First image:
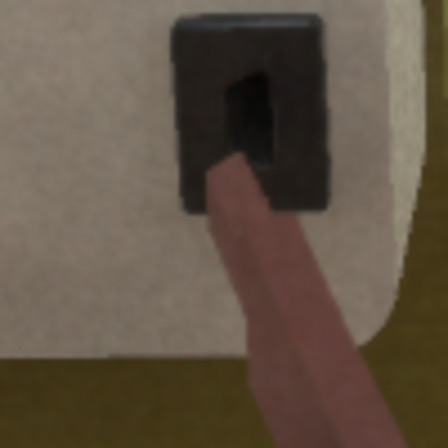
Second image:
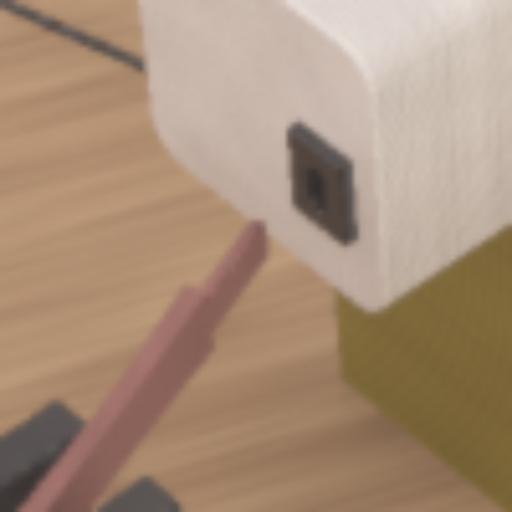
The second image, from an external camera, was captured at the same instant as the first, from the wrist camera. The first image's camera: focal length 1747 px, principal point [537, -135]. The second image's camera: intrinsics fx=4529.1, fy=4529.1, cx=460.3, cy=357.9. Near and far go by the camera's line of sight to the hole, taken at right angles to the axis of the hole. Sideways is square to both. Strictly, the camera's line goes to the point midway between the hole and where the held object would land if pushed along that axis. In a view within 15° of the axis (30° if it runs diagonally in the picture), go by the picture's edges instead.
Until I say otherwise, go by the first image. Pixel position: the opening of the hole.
[248, 120]

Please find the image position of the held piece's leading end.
[225, 197]

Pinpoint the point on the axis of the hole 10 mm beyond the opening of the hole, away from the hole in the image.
[225, 167]

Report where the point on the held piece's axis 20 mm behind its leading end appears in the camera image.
[280, 318]

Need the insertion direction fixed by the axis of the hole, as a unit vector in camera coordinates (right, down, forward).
[0.01, -0.21, 0.98]

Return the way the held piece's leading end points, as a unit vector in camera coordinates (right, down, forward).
[-0.34, -0.22, 0.91]

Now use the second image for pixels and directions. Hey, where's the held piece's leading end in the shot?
[259, 235]

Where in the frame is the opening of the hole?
[315, 188]

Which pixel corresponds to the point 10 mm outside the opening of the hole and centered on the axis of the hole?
[262, 222]

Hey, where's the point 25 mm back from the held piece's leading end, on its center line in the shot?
[172, 353]

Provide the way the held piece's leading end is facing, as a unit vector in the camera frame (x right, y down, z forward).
[0.46, -0.67, 0.58]

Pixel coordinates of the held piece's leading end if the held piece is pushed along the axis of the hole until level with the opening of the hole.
[316, 199]

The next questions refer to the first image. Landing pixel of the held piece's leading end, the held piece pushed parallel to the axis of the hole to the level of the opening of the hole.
[249, 145]

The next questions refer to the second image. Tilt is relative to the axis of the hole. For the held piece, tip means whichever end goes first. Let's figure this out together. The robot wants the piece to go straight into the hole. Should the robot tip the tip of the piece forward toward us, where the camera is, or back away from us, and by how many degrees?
Forward toward us, 12 degrees.

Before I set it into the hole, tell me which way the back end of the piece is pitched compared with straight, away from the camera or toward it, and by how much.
Toward the camera by 12°

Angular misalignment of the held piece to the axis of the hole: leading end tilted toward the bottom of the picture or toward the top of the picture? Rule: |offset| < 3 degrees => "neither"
up

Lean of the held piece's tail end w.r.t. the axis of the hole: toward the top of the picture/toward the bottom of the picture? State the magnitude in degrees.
down, 17 degrees

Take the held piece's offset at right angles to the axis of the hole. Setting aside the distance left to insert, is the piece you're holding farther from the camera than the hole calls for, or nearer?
Farther
